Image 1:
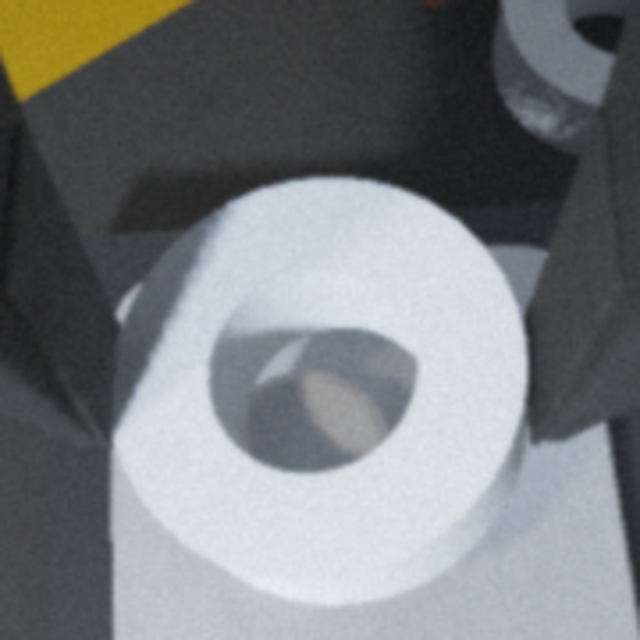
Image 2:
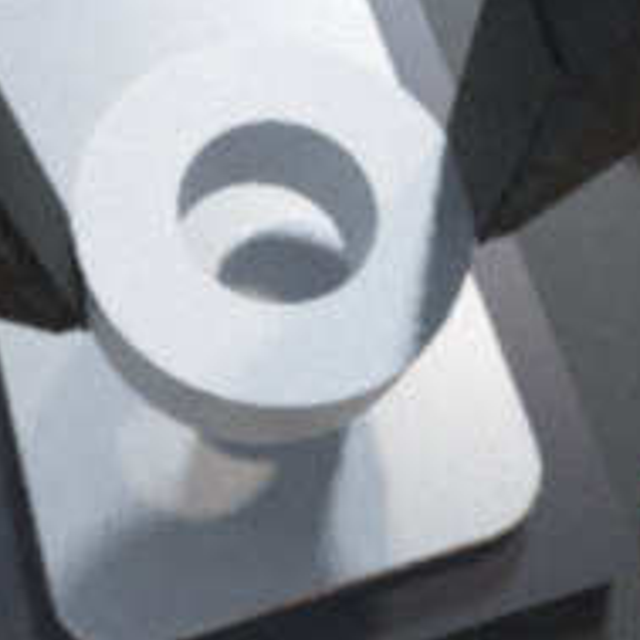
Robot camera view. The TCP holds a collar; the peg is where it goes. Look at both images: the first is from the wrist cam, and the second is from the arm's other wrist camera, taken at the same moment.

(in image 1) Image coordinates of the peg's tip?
(304, 446)
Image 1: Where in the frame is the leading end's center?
(339, 415)
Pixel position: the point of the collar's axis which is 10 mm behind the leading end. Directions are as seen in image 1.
(325, 391)
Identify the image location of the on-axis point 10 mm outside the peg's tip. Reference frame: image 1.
(301, 423)
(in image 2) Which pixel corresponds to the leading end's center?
(259, 266)
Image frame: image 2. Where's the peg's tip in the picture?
(295, 284)
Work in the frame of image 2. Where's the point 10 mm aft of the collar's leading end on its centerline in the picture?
(269, 236)
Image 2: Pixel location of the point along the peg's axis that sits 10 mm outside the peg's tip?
(295, 261)
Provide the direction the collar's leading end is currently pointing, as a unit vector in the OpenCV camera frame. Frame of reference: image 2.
[-0.14, 0.40, 0.91]
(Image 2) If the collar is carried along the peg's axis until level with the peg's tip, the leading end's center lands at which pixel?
(262, 293)
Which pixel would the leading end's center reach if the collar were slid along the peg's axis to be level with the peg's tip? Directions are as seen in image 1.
(340, 444)
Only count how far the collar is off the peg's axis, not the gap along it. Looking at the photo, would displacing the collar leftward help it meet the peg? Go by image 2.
No
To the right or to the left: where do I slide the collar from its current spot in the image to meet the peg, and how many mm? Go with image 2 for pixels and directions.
To the right, 4.8 mm
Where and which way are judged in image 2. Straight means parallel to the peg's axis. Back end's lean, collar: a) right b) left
a
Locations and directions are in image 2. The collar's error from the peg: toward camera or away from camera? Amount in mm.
Toward camera, 1.1 mm.
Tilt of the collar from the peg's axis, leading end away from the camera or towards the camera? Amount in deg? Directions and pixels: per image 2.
3 degrees towards
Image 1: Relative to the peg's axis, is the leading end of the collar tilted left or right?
right
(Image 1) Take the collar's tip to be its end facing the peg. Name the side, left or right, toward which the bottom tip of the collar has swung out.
right
